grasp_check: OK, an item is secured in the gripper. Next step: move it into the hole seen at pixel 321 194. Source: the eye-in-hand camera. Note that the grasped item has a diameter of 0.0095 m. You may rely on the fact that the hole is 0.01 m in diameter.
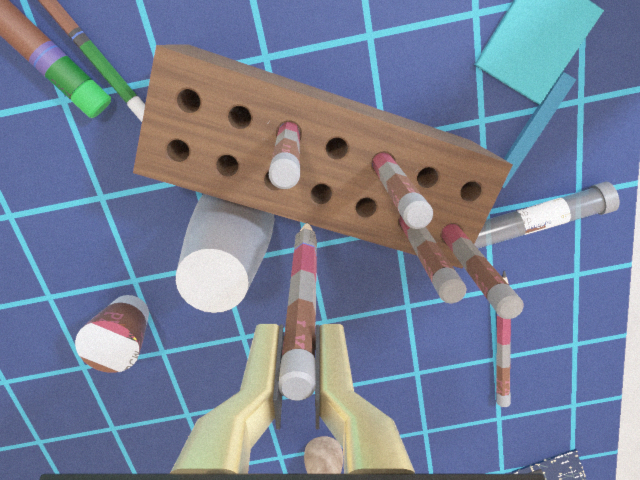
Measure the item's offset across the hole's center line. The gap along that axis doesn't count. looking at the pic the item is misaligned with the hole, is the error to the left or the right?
to the left

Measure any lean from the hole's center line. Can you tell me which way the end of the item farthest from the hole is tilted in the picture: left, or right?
Left

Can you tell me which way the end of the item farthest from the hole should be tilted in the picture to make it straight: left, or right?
Right

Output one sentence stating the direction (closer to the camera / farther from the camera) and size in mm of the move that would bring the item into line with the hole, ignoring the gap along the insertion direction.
Move it 11.3 mm closer to the camera.

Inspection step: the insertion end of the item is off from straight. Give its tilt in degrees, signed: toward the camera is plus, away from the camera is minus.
2°

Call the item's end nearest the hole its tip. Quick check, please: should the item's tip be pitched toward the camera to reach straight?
No
